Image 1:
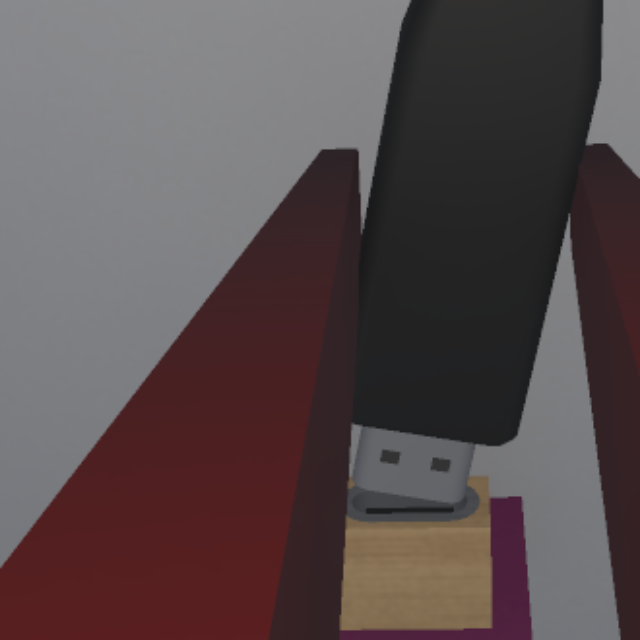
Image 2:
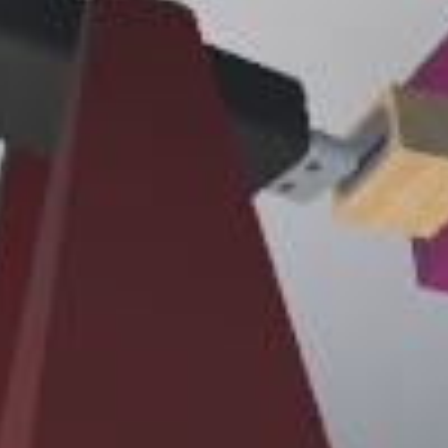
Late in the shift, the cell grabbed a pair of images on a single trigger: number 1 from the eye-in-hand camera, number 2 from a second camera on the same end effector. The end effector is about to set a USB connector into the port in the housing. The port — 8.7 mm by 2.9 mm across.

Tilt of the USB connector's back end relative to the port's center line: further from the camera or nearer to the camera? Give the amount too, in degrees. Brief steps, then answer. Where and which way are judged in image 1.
If it were straight, the USB connector would be seen about 54° from end-on
It's seen about 54° from end-on
Its back end leans 54 - 54 = 0°
Final answer: 0 degrees
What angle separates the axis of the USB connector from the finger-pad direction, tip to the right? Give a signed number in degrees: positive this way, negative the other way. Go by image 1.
-12
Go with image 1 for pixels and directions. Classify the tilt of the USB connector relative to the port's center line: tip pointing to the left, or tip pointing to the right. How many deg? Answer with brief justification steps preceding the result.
Tip at (407, 488)
30 mm back along its center line: (486, 116)
If it were straight, that would be at (395, 108)
The difference has a component of 90.5 px to the right
At about 15.06 px/mm, that's 90.5 / 15.06 = 6.0 mm
Its back end leans asin(6.0 / 30) = 12° that way, so its tip points to the left
Final answer: 12 degrees left
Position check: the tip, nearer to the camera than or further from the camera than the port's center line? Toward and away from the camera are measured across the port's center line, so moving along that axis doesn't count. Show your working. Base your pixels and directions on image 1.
Image 1: tip at (407, 488), port at (409, 501)
Image 2: tip at (330, 175), port at (362, 151)
Let g be the gap along the axis, d the offset away from image 1's camera, and s the offset to the right in image 1
s ≈ -0.1 mm
In image 1 it looks 0.9 mm out along the axis: 0.8 g + 0.6 d = 0.9
In image 2 it looks 2.4 mm across the axis (down is positive): -0.8 d - 0.61 s = 2.4
Solving: g = 3.3 mm, d = -2.9 mm
Final answer: Nearer
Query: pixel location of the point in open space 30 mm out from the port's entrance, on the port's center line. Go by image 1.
(397, 136)
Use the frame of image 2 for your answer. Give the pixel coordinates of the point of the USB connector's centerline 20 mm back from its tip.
(128, 100)
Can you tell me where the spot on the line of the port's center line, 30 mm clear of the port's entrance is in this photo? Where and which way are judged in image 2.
(28, 75)
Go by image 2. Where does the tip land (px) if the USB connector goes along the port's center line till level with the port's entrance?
(367, 183)
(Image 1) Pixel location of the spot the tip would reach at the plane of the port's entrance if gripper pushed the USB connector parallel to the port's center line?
(408, 527)
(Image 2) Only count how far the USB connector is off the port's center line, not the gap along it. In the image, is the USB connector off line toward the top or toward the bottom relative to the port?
Toward the bottom
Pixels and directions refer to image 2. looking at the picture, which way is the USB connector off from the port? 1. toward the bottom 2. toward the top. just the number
1
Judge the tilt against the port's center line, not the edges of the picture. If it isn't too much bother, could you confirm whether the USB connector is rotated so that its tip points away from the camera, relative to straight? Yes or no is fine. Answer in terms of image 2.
Yes
